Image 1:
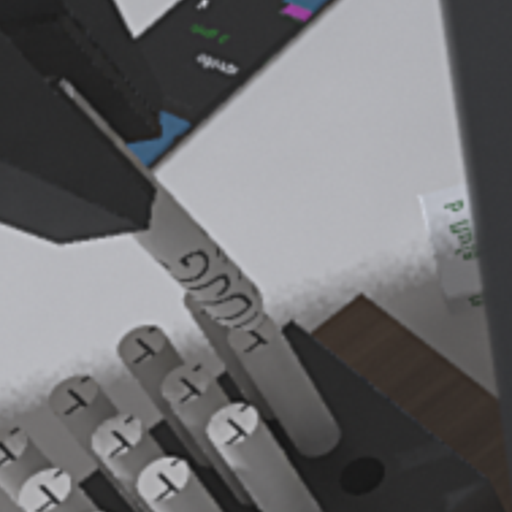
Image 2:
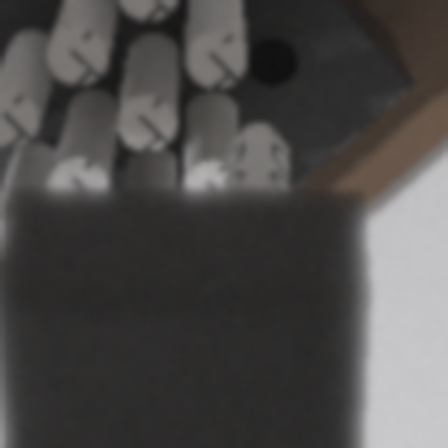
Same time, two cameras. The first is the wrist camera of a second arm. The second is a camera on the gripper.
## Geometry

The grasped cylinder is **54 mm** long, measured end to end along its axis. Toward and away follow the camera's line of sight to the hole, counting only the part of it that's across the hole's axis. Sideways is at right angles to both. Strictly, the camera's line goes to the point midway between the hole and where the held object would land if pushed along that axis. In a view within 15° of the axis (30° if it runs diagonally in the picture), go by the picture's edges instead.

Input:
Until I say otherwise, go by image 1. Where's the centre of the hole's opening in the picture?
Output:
[362, 475]
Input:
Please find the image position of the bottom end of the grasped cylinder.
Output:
[250, 318]
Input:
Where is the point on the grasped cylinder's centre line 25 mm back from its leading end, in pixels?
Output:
[164, 229]
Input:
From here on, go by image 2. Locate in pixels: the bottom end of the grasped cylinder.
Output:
[258, 139]
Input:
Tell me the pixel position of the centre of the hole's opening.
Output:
[272, 62]
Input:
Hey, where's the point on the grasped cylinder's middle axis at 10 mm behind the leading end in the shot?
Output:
[257, 182]
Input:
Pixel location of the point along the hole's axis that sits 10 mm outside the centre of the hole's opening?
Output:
[275, 82]
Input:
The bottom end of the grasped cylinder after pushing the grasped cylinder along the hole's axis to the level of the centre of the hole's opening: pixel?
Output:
[249, 48]
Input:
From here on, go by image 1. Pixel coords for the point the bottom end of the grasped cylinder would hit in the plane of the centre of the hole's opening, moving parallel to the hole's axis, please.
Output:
[343, 467]
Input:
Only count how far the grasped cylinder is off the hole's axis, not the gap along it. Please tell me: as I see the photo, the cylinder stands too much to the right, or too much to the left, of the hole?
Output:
Too much to the left
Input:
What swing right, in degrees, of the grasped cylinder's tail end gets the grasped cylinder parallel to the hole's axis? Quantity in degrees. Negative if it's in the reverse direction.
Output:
7.5
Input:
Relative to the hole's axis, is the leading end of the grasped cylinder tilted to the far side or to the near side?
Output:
Far side
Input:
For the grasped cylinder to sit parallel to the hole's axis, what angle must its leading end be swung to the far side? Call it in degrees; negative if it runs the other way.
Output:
-7.0
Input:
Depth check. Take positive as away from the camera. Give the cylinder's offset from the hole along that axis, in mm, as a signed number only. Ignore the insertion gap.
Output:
+3.5
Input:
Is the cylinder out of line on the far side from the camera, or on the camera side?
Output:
On the far side from the camera, 3.5 mm.
